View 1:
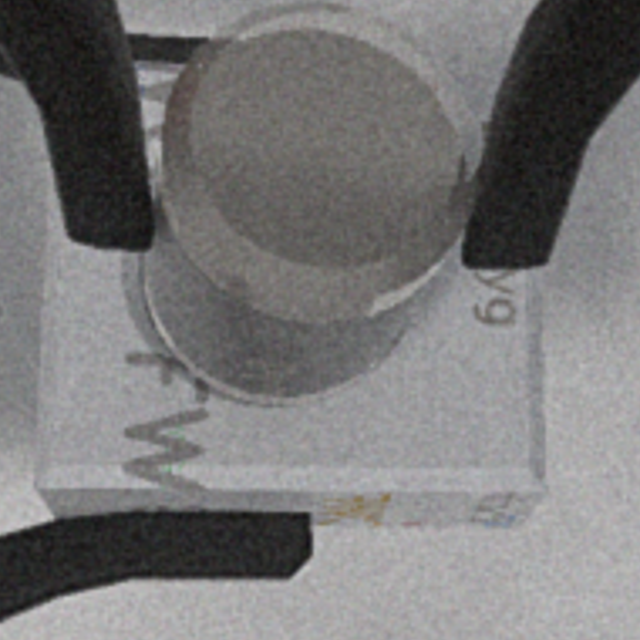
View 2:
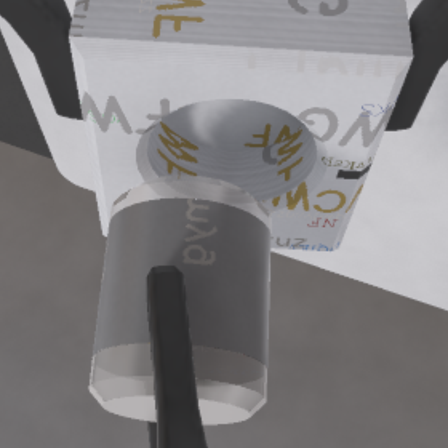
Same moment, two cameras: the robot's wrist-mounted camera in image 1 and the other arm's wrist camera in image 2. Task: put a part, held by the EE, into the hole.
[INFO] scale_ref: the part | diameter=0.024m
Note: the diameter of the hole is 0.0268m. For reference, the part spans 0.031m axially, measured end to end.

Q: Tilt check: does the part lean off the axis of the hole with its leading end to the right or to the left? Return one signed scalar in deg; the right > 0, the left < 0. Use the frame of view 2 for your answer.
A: +0.7
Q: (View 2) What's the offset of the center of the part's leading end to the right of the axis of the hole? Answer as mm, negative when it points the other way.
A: -6
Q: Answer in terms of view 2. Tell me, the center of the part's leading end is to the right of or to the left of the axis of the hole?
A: left
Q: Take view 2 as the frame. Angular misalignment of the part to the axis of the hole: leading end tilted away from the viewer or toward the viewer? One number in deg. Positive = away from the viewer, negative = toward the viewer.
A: -7.3
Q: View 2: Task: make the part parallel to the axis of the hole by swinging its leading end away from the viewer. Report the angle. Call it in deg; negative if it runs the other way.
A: +7.3
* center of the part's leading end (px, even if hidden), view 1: (273, 285)
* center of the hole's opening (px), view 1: (272, 261)
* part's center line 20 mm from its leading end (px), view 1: (305, 197)
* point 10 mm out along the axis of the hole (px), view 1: (272, 220)
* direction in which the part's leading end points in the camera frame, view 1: [-0.12, 0.19, 0.97]
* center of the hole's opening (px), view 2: (231, 164)
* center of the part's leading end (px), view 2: (192, 207)
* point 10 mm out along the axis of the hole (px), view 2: (229, 218)
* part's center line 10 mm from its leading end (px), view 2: (187, 269)
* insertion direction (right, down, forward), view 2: [0.04, -0.87, 0.50]
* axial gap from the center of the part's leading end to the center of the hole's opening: 8 mm
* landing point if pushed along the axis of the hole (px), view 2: (194, 163)
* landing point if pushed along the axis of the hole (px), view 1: (273, 316)
